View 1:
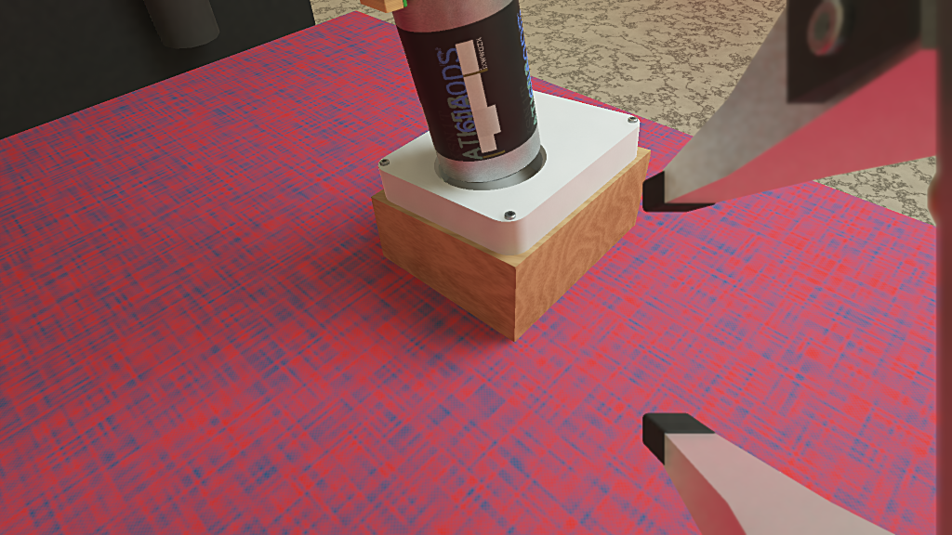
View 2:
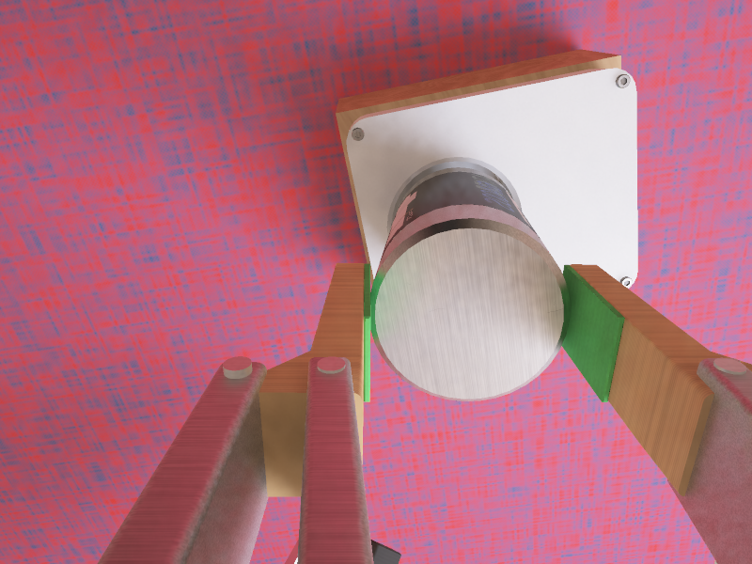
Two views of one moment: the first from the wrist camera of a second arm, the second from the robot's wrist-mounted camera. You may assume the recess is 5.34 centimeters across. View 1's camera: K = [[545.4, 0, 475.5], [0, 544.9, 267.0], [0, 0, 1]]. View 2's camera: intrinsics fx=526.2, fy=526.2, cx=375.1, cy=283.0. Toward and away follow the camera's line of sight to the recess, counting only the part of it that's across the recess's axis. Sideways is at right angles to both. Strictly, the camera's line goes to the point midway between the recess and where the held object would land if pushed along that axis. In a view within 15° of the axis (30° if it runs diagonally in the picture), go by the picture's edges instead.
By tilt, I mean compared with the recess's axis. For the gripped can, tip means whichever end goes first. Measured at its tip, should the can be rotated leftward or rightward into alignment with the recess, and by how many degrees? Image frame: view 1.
Leftward, 6°
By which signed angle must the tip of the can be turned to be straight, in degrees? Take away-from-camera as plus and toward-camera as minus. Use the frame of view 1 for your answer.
-3°
